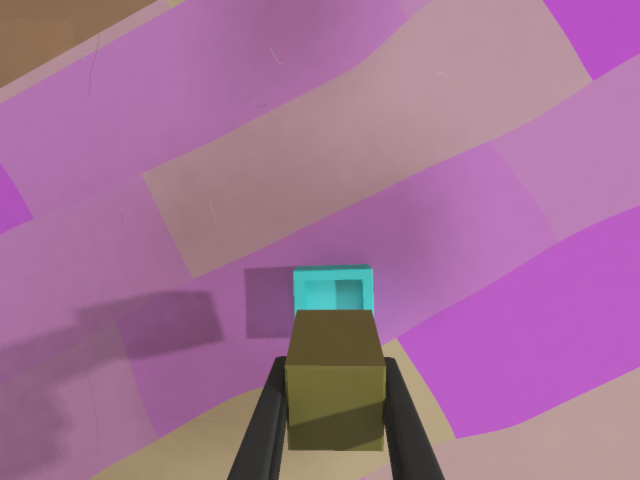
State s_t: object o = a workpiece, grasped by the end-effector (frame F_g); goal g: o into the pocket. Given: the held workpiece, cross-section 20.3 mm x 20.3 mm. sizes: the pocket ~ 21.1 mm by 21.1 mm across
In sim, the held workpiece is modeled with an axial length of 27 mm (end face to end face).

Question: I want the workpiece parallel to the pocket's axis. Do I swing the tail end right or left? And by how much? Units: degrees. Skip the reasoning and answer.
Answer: 0°
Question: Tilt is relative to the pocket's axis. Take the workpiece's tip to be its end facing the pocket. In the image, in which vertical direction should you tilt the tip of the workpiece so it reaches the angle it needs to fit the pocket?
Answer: Down
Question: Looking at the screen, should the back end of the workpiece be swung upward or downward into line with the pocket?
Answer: upward
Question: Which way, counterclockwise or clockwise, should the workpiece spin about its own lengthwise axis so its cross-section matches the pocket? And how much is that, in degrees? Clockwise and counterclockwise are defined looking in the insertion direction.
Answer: 1° counterclockwise
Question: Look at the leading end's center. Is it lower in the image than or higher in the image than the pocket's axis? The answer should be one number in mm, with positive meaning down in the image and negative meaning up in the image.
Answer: +3.1
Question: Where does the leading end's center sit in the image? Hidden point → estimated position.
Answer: (334, 342)
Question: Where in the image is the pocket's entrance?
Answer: (333, 309)
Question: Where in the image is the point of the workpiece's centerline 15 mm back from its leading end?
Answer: (334, 375)
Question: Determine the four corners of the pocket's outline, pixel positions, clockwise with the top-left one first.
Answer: (303, 280), (362, 279), (364, 338), (305, 339)
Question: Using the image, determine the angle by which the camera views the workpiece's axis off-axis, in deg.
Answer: 30
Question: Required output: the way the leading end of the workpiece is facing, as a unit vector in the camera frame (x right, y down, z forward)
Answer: [0.03, -0.22, 0.97]
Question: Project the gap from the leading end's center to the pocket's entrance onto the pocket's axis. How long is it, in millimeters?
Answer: Unclear from nearly end-on: probably 21 to 35 mm. A look from the side would help.
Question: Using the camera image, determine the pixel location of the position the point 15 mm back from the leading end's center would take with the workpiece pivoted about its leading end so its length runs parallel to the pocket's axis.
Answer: (334, 362)
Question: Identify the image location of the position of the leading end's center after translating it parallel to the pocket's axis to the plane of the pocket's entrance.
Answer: (334, 318)
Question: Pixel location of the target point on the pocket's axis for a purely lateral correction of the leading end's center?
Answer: (333, 331)
